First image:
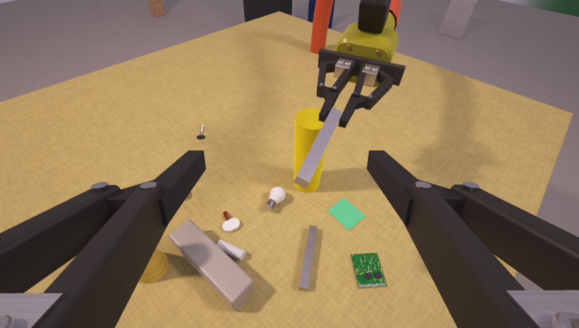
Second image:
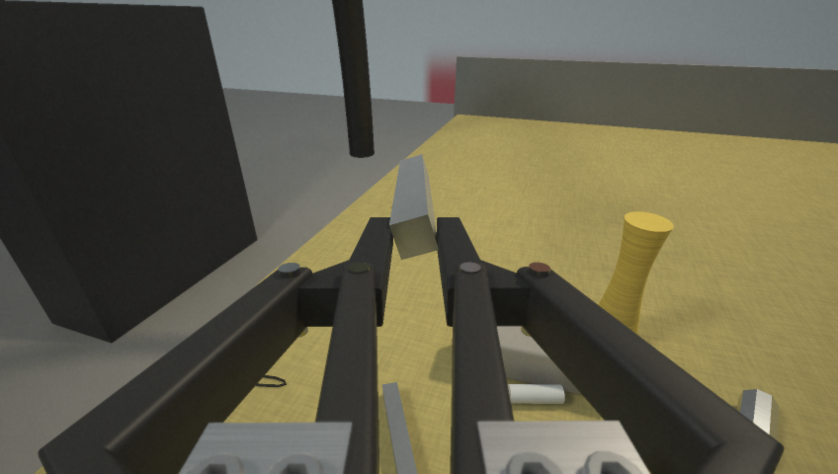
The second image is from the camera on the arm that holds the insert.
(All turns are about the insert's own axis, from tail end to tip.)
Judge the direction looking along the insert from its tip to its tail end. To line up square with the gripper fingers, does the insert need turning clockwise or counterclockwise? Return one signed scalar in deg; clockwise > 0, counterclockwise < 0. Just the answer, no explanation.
-17
